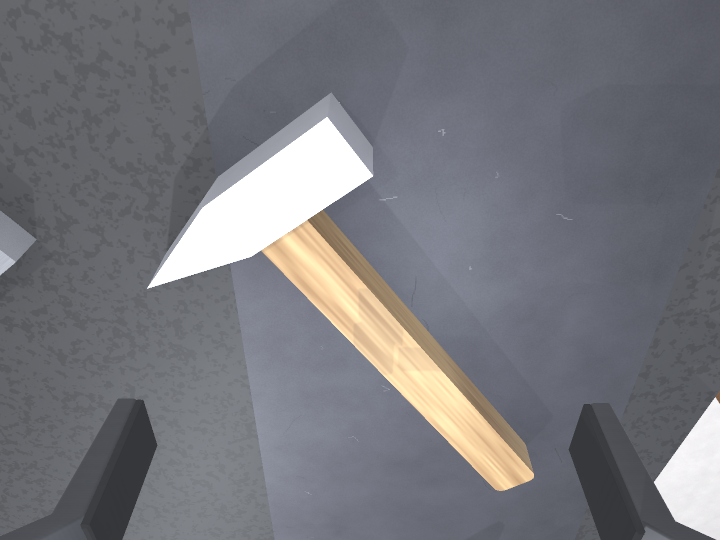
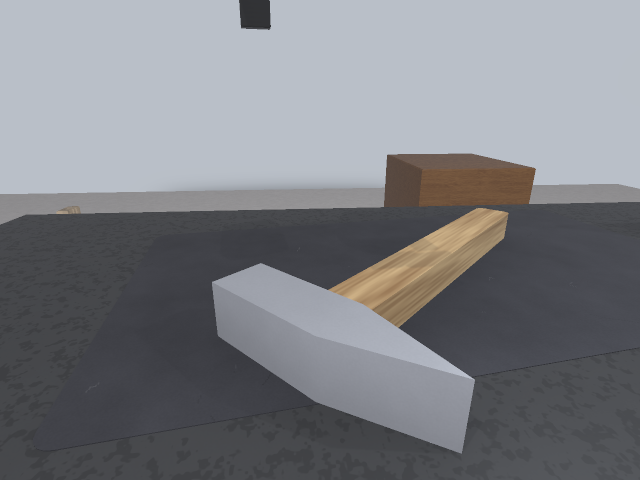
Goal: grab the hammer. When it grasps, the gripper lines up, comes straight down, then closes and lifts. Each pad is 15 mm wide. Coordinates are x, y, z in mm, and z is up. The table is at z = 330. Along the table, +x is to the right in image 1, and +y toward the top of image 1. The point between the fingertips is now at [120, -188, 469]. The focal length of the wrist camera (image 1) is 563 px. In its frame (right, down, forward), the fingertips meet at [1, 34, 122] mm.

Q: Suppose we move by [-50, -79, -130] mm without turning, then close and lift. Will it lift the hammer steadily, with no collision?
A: No.

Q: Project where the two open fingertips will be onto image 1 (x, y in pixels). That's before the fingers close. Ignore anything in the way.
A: [167, 318] and [355, 320]

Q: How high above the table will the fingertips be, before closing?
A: 9 mm
